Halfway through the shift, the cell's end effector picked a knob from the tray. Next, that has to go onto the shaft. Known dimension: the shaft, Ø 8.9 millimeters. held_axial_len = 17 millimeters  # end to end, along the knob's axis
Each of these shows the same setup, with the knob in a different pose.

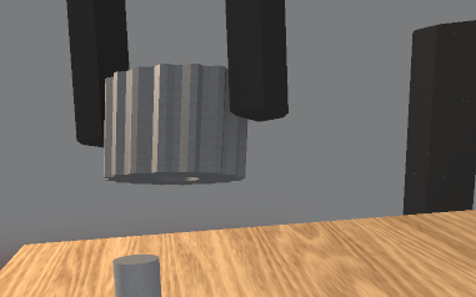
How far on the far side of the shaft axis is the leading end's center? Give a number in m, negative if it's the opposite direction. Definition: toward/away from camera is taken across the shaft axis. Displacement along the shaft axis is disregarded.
-0.0012
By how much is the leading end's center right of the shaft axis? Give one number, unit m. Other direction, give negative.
+0.0078
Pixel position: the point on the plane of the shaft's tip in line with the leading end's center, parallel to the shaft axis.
(177, 257)

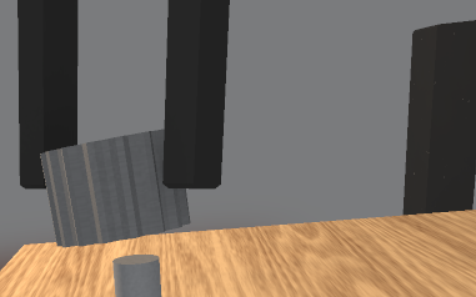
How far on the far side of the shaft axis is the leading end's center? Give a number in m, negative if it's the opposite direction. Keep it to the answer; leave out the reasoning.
-0.0003
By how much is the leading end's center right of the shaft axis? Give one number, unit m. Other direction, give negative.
-0.0020
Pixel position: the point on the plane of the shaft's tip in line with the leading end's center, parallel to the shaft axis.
(125, 260)
